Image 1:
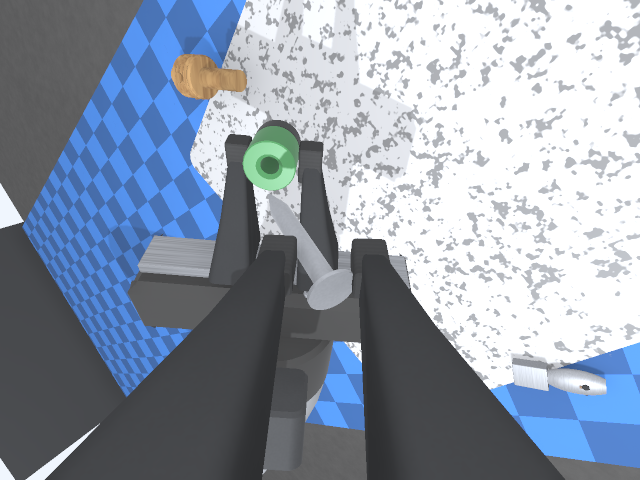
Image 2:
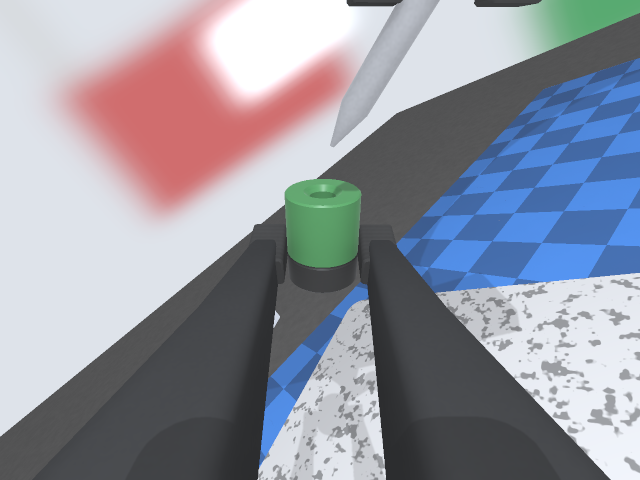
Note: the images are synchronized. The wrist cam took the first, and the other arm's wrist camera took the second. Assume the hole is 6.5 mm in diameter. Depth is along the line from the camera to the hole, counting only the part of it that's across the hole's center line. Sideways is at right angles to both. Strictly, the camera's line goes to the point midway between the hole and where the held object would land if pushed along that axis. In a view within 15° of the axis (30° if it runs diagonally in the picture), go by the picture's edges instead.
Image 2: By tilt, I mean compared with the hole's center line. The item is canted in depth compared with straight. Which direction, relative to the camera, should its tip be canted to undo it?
Toward the camera
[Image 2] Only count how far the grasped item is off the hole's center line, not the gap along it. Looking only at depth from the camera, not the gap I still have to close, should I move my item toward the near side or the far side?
Toward the far side.
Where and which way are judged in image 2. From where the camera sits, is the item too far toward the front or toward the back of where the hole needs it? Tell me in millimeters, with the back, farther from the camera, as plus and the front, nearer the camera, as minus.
-4.2 mm
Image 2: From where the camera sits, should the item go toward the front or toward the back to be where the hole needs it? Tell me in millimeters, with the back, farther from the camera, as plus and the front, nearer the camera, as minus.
+4.2 mm
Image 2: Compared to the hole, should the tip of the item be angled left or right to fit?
Right.
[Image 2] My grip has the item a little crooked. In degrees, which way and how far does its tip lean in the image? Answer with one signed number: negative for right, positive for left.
29.3°
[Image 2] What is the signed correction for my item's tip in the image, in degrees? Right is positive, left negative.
29.3°
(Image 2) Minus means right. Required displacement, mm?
1.9 mm
